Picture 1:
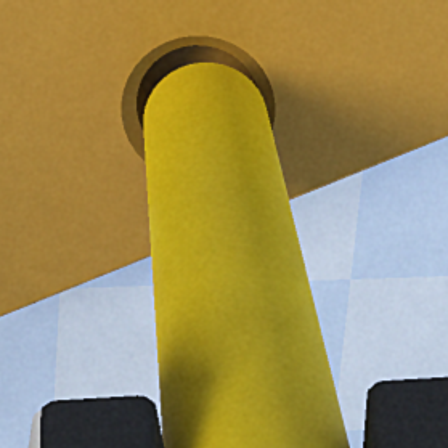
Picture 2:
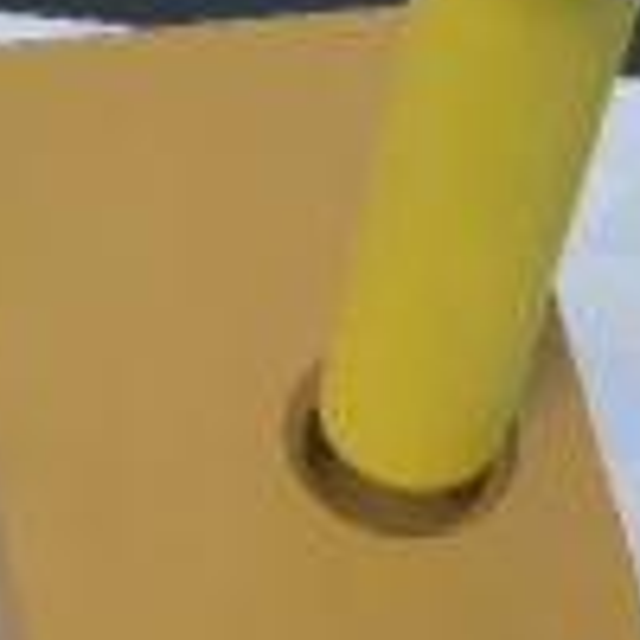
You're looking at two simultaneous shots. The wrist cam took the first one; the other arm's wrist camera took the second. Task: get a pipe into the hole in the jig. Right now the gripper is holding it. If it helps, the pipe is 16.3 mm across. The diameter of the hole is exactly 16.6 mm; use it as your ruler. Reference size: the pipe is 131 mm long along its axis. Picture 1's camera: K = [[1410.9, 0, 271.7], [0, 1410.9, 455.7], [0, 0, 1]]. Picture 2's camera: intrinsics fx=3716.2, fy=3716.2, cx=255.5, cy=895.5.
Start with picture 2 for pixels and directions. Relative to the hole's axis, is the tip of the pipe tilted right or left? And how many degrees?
1° right
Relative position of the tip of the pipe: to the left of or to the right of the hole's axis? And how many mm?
0.3 mm right
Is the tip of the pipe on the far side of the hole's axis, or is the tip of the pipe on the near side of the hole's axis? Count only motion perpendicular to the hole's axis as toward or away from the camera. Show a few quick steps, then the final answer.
Picture 2: tip at [413, 409], hole at [401, 436]
Picture 1: tip at [205, 123], hole at [198, 111]
Let g be the gap along the axis, d the offset away from picture 2's camera, and s the offset to the right in picture 2
s ≈ 0.3 mm
In picture 2 it looks 2.5 mm out along the axis: 0.56 g + 0.83 d = 2.5
In picture 1 it looks 0.9 mm across the axis (right is positive): 1.0 d - 0.08 s = 0.9
Solving: g = 3.1 mm, d = 0.9 mm
=> Far side
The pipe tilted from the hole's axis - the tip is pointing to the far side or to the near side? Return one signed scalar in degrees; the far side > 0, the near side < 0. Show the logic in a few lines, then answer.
If it were straight, the pipe would be seen about 35° from end-on
It's seen about 37° from end-on
Its rear end leans 37 - 35 = 2° to the far side, so its tip points to the near side
=> -2
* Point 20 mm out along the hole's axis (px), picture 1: [201, 176]
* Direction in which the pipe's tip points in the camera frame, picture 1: [-0.10, -0.58, 0.81]
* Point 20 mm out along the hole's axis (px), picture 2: [441, 301]
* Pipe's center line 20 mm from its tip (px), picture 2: [452, 263]
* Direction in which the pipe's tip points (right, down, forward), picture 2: [-0.12, 0.47, 0.87]
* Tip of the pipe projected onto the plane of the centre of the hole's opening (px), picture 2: [407, 429]
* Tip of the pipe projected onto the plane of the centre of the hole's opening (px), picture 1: [205, 113]
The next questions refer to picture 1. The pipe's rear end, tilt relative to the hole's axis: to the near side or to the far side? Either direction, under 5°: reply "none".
none
